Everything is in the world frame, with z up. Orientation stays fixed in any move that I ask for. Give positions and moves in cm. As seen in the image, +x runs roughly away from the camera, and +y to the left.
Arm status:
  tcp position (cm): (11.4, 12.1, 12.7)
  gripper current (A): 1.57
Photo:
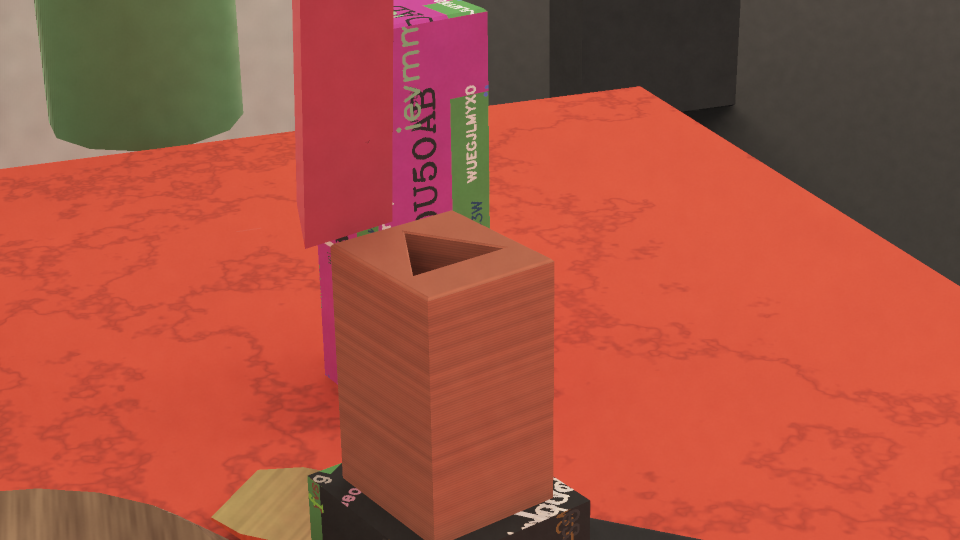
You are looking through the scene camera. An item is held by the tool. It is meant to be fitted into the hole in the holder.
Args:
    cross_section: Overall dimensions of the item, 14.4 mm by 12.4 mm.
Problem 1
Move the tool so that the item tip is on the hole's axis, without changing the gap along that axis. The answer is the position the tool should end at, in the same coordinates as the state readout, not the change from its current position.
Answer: (10.6, 10.6, 12.7)

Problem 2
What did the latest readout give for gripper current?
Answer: 1.57 A
